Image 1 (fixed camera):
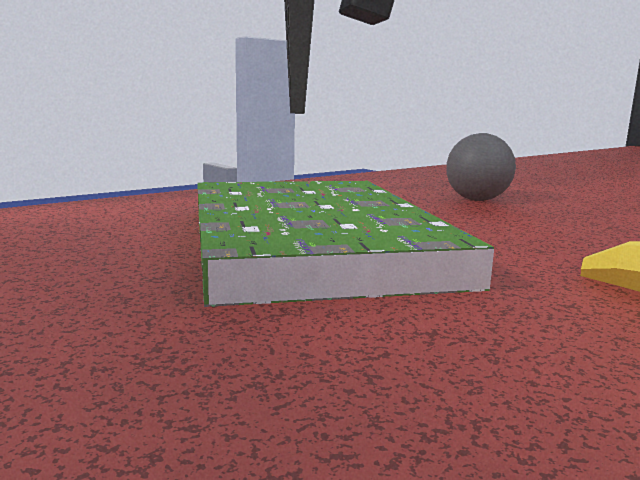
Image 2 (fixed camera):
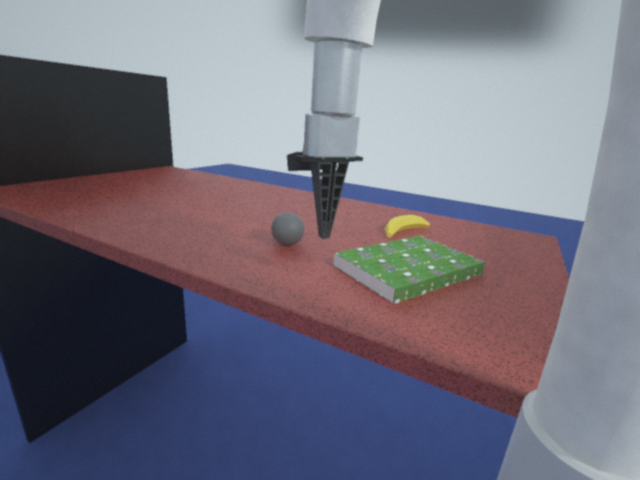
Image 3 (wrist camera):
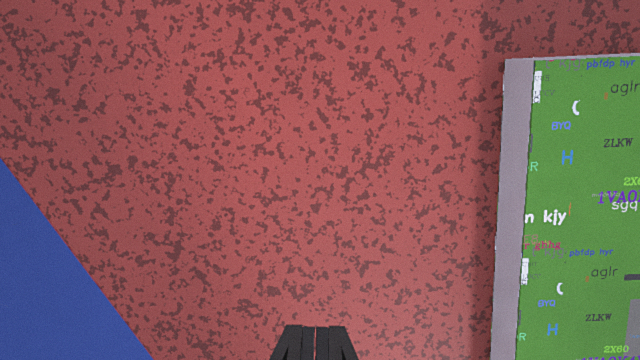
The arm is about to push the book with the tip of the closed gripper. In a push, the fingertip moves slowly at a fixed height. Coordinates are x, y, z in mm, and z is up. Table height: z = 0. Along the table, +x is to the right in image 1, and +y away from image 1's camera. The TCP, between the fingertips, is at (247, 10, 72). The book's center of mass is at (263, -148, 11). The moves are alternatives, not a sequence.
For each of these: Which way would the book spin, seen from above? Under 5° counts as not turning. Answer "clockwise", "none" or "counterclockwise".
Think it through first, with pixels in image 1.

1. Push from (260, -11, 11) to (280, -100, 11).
Center of mass: (311, 224)
Path: (309, 187) to (335, 208)
Looking along the push, its line passes 27 mm left of the center of mass.
Pushing on the left turns it clockwise.
Answer: clockwise

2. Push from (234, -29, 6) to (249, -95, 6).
Center of mass: (311, 224)
Path: (278, 195) to (292, 213)
Looking along the push, its line passes 2 mm right of the center of mass.
That leaves almost no lever to turn it.
Answer: none
